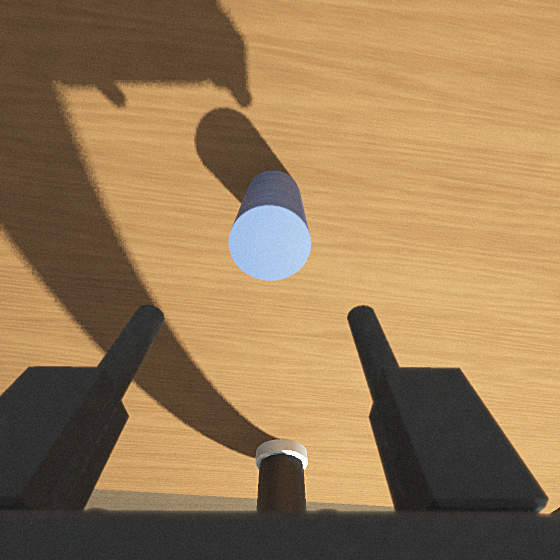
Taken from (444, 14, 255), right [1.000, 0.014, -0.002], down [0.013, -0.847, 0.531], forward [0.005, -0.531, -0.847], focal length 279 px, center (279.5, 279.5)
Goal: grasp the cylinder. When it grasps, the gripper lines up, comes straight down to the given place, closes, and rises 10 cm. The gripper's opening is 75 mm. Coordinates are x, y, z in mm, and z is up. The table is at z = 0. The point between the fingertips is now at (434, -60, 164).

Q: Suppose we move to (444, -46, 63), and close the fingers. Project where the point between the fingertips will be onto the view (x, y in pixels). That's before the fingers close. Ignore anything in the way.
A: (279, 205)

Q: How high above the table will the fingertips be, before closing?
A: 63 mm

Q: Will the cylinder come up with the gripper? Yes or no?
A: Yes
